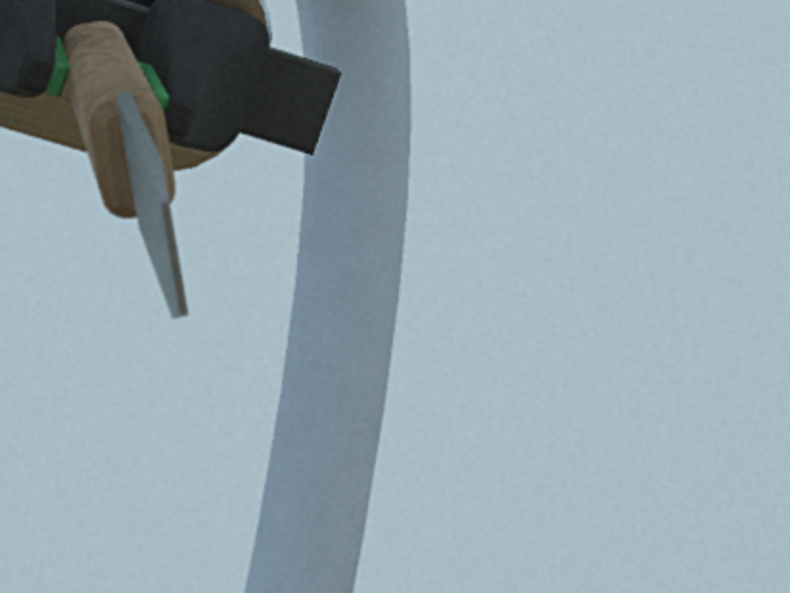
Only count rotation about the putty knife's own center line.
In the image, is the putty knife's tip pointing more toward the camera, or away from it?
toward
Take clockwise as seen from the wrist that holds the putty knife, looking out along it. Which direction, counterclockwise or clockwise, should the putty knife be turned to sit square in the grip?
counterclockwise
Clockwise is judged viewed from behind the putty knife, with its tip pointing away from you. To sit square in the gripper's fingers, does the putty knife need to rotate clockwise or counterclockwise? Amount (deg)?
counterclockwise, 28°
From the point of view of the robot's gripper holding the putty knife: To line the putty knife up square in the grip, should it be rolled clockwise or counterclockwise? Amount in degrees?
counterclockwise, 28°
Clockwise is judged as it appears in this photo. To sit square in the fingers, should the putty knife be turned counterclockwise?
no
